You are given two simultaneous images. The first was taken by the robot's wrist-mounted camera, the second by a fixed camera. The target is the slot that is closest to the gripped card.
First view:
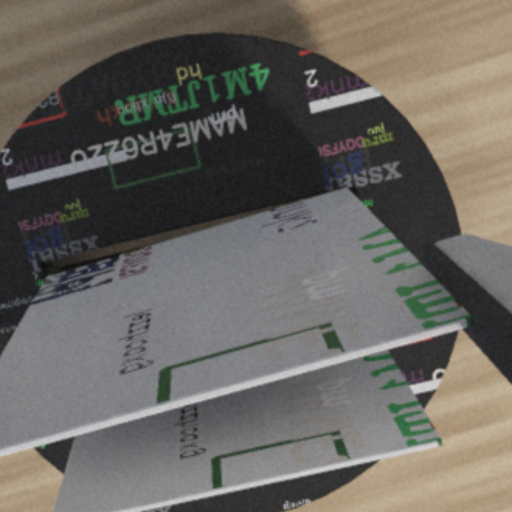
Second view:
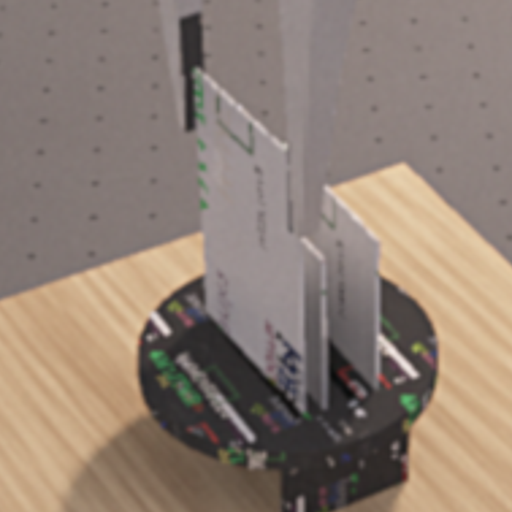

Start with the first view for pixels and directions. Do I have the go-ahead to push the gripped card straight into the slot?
No. Twist the gripped card 3 degrees clockwise, as seen from its rear end. Then push it straight in.
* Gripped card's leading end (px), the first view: (195, 234)
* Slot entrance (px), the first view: (196, 233)
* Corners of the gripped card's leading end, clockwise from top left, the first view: (54, 273), (339, 189), (340, 194), (56, 278)
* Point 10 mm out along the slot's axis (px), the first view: (196, 244)
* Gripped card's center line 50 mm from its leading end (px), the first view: (196, 306)
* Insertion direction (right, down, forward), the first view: [0.03, -0.31, 0.95]
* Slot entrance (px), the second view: (253, 360)
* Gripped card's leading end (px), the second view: (254, 360)
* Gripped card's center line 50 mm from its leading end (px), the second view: (249, 222)
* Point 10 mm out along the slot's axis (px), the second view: (252, 334)
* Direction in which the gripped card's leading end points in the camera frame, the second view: [0.00, 0.80, 0.60]
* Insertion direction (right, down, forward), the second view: [0.00, 0.80, 0.60]
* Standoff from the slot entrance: 0.2 mm
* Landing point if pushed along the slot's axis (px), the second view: (254, 361)
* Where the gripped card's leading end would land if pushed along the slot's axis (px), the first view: (195, 234)
